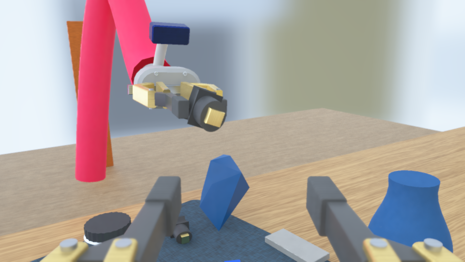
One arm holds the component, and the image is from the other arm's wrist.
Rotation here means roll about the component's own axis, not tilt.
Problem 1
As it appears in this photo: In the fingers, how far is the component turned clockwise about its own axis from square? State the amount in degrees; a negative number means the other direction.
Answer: 18
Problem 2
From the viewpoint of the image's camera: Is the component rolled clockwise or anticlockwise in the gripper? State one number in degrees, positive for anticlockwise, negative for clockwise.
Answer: -18
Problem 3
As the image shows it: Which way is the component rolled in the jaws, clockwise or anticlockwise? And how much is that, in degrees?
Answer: 18° clockwise
